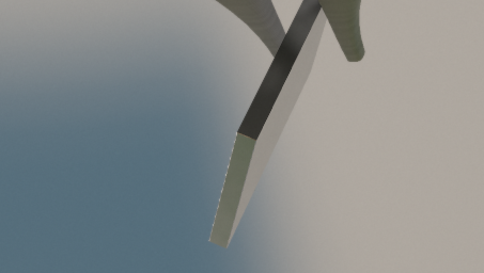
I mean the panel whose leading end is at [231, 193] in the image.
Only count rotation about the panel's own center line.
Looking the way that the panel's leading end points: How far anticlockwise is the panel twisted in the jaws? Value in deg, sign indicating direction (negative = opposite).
+31.1
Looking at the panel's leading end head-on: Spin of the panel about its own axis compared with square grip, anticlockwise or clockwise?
Clockwise
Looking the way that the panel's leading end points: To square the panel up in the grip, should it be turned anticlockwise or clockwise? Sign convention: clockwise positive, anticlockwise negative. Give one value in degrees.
+31.1
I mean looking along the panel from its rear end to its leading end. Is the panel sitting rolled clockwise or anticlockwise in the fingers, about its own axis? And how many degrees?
Anticlockwise, 31.1 deg
